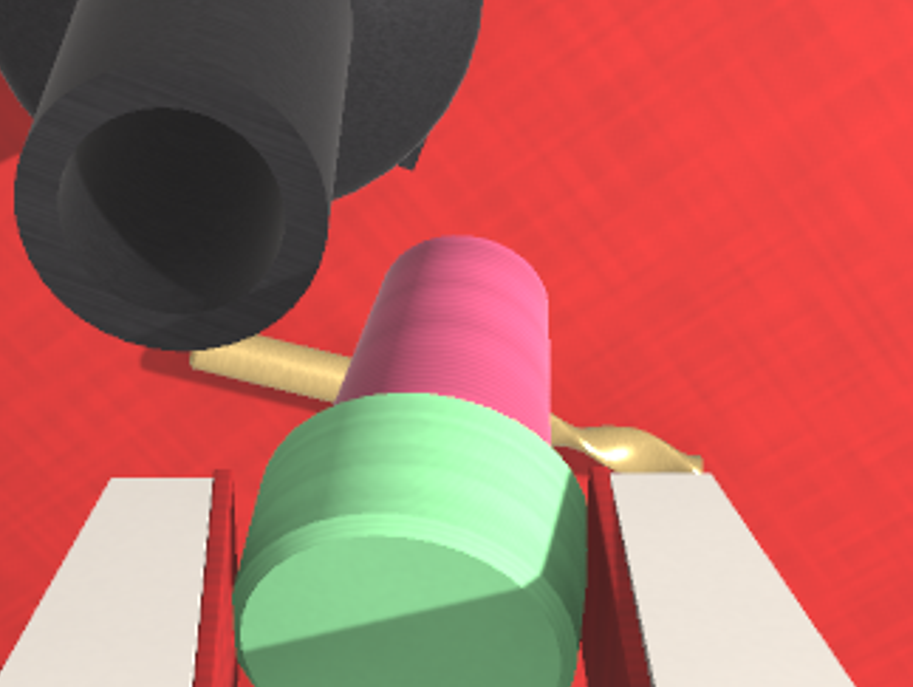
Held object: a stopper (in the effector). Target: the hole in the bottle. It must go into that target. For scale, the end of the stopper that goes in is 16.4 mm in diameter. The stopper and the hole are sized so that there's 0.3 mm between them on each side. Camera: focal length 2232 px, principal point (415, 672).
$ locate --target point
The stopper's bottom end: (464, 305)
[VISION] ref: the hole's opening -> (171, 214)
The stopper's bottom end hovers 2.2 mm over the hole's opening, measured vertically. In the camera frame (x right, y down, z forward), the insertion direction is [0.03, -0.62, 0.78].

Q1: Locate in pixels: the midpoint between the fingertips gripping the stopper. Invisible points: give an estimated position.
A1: (410, 555)

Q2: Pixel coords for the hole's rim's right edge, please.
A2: (283, 229)

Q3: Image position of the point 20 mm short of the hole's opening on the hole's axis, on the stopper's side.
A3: (138, 349)

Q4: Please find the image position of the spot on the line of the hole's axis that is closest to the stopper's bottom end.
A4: (168, 227)

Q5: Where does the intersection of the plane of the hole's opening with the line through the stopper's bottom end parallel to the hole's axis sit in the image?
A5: (464, 291)

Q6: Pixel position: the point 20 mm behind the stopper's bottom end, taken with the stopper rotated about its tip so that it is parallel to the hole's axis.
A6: (461, 448)

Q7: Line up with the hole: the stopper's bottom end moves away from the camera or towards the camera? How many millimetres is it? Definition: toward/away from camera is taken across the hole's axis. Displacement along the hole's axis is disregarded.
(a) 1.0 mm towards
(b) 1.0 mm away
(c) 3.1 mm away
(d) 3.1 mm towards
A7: d

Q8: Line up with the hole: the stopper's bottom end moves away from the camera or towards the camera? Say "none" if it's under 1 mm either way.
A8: towards

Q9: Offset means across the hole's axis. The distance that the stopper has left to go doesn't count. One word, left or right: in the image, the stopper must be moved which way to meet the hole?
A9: left

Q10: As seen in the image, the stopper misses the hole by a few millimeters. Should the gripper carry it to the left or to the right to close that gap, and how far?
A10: To the left, 22.8 mm

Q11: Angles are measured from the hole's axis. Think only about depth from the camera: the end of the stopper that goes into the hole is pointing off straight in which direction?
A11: Toward the camera

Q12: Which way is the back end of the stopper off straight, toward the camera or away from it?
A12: Away from the camera, by 9°.
